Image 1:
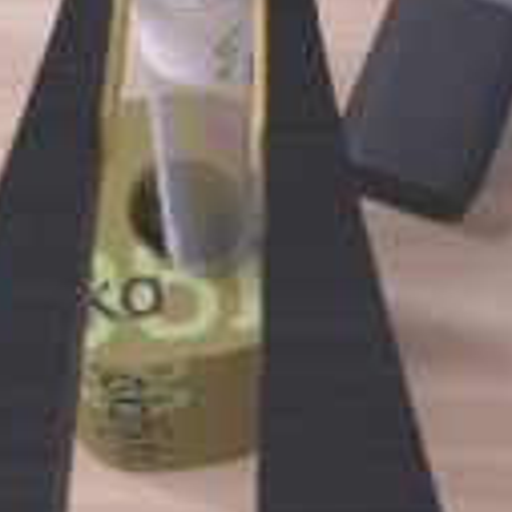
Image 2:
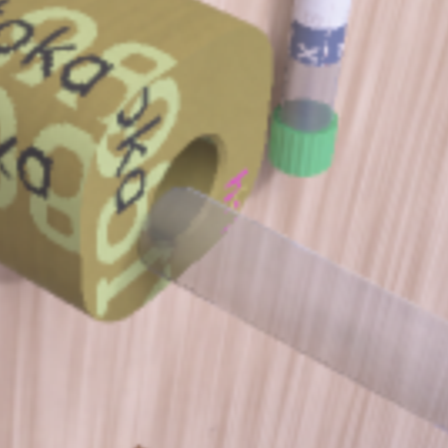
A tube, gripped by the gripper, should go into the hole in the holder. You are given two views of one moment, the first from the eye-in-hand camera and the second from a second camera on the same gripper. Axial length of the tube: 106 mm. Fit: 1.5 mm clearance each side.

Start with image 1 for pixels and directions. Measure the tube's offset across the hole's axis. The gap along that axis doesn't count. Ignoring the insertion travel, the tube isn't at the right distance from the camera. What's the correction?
Move it farther from the camera.

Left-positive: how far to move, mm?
3 mm

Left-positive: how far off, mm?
-3 mm

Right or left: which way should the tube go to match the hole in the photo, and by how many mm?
Left, 3 mm
